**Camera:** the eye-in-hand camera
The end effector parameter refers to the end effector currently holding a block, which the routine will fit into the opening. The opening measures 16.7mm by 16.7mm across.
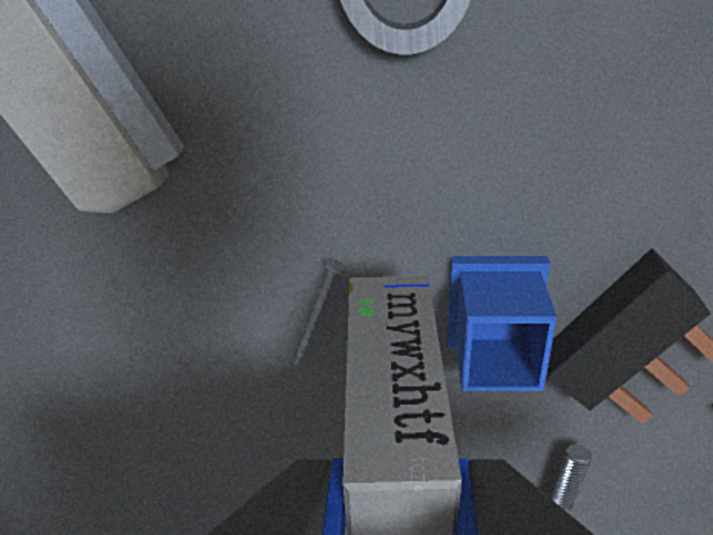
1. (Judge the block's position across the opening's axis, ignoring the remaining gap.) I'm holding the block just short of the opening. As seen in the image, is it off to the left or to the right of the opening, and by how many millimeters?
To the left, 24.4 mm

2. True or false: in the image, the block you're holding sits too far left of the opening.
True

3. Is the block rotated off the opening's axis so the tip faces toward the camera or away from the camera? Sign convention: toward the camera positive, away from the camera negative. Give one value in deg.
+1

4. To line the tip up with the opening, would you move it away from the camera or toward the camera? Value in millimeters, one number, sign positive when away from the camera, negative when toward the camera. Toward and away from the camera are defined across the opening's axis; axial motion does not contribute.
+15.9

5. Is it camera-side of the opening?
Yes.

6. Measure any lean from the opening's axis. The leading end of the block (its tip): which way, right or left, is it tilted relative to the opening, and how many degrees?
Left, 2°

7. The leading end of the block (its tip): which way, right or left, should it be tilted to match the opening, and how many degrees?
Right, 2°

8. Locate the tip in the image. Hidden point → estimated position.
(389, 310)

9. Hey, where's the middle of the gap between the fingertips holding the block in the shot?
(400, 472)

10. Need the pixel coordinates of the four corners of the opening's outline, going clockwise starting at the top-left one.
(473, 323), (549, 323), (538, 387), (467, 387)

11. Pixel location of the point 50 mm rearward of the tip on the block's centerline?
(398, 467)

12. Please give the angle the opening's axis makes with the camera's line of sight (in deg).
33°

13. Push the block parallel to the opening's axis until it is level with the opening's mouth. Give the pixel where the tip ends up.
(389, 307)
